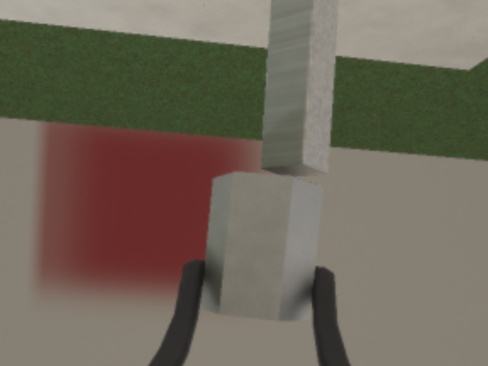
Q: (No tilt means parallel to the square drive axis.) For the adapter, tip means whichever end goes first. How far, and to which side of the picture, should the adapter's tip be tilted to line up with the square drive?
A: 2° to the left
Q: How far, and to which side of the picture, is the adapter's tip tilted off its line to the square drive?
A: 2° to the right
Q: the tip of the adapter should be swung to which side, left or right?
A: left
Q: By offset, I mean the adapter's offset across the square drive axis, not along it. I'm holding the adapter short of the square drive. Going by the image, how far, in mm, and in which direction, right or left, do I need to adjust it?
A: 6.5 mm, right
